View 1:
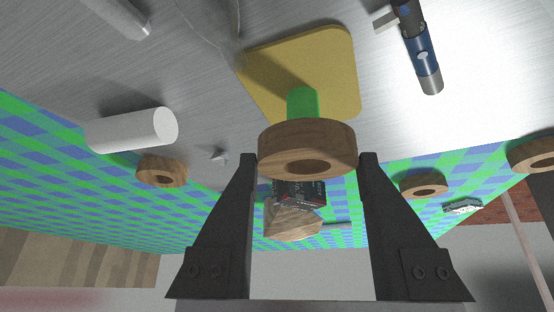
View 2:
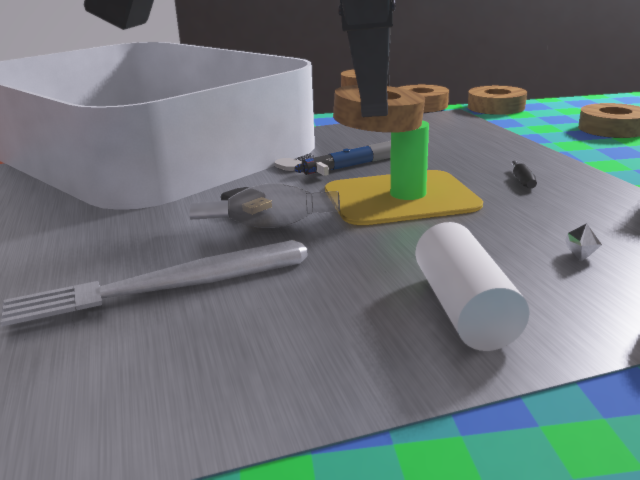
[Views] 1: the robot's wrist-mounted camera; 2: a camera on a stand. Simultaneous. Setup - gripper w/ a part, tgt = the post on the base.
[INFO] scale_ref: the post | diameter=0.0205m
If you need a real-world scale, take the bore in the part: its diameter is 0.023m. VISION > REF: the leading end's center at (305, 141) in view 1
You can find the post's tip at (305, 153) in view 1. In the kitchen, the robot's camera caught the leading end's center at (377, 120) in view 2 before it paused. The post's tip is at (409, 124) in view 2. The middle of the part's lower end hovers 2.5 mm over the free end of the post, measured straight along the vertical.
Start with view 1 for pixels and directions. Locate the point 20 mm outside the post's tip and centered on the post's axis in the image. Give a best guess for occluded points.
(306, 186)
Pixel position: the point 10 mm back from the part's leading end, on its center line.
(306, 159)
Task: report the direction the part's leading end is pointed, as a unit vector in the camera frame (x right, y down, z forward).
[-0.01, -0.93, 0.37]
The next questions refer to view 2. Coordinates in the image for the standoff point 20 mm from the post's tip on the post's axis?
(410, 87)
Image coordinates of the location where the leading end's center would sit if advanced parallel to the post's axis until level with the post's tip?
(377, 124)
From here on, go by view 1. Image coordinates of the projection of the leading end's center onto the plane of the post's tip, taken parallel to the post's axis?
(305, 136)
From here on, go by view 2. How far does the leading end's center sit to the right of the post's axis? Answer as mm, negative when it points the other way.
-17.8
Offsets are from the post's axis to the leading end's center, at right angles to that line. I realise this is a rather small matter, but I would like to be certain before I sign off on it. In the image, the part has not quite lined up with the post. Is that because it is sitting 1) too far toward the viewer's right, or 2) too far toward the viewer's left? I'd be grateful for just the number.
2
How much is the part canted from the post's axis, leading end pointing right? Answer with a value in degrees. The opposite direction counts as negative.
-6
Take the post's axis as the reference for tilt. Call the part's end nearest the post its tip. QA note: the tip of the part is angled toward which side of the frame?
Left
